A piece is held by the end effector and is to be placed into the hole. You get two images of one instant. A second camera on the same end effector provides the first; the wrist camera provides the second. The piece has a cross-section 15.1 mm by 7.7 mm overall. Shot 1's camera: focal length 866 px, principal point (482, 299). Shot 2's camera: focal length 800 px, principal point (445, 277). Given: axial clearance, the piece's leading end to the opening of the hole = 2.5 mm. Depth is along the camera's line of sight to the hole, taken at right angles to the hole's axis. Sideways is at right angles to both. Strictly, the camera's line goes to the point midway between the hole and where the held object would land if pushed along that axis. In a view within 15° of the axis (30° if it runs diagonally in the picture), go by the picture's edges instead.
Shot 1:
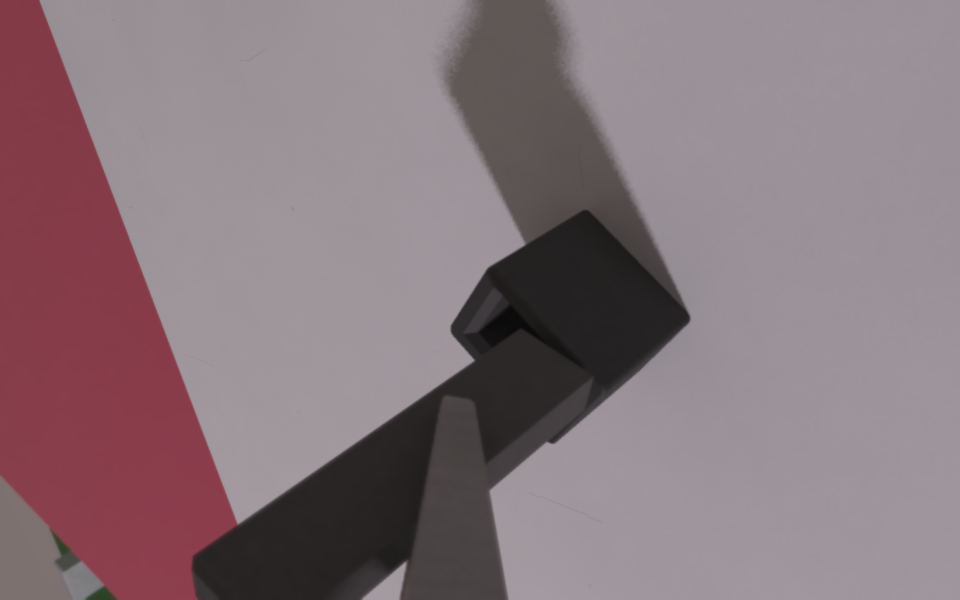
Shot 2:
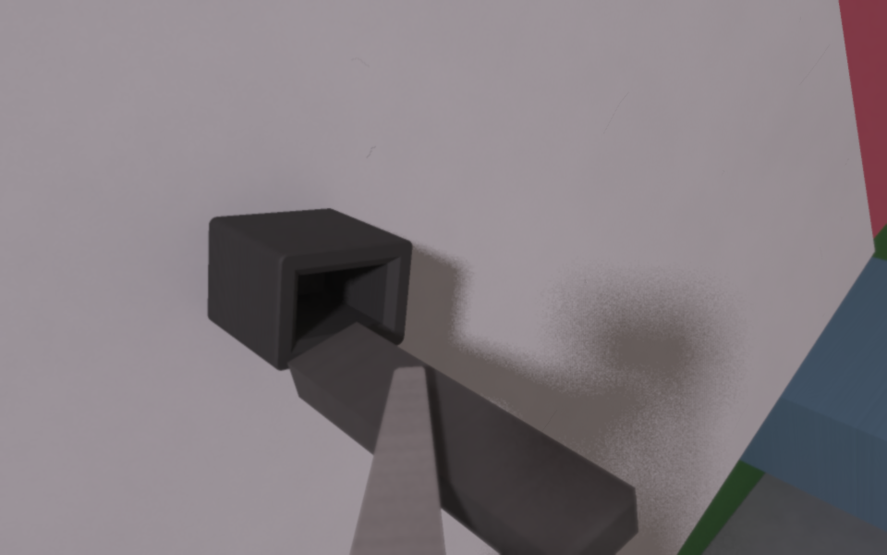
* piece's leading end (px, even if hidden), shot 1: (555, 366)
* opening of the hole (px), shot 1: (520, 359)
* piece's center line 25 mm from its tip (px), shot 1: (453, 444)
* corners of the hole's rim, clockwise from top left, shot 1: (497, 299), (574, 384), (543, 417), (471, 336)
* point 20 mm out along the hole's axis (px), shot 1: (442, 416)
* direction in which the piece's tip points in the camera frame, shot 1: [0.66, -0.41, 0.63]
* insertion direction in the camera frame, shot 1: [0.66, -0.42, 0.62]
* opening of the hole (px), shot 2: (347, 303)
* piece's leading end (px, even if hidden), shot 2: (325, 357)
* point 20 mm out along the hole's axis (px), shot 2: (414, 340)
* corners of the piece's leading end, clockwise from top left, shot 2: (290, 362), (351, 326), (358, 352), (299, 388)
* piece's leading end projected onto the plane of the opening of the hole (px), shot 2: (318, 352)
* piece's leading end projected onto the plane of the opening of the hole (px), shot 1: (564, 359)
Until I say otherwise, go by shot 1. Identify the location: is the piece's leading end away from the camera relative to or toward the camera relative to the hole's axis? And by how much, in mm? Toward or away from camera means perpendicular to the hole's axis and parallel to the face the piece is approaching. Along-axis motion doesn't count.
9 mm toward
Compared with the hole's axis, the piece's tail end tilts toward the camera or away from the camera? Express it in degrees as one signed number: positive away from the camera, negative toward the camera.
-0.7
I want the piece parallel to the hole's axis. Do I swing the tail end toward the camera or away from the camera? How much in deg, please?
0.7° away
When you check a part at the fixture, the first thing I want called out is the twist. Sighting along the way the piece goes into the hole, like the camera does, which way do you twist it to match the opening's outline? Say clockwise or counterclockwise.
clockwise
